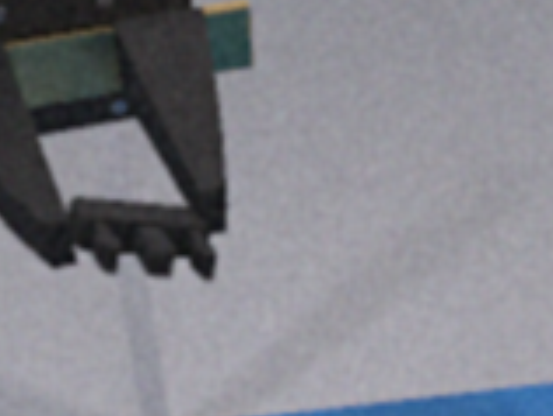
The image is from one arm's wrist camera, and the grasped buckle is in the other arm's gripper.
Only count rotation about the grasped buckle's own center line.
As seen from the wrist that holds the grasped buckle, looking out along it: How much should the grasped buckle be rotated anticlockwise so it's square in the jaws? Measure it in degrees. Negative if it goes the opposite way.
-17.4
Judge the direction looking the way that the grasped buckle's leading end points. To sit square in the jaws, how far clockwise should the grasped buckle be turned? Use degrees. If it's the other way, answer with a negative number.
+17.4
